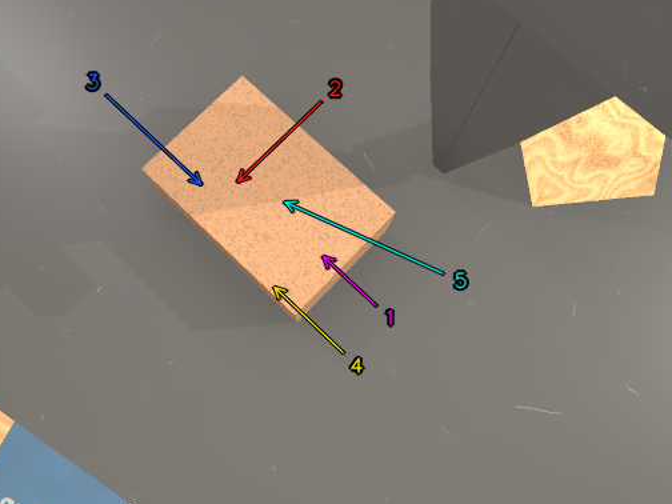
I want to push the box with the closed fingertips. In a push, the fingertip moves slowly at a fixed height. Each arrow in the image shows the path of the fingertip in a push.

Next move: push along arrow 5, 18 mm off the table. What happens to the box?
It slides along with almost no turn.
